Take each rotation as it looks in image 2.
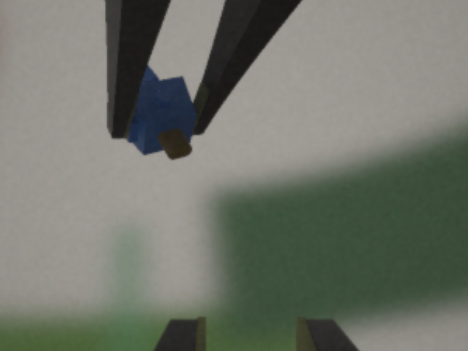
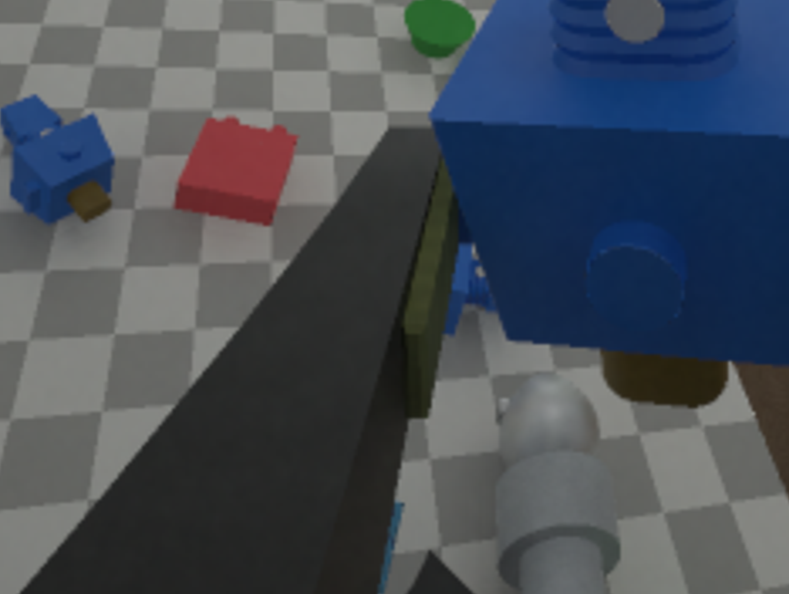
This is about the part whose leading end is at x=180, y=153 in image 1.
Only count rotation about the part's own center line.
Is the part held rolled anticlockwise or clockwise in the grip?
Clockwise
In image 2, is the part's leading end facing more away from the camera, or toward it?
Away
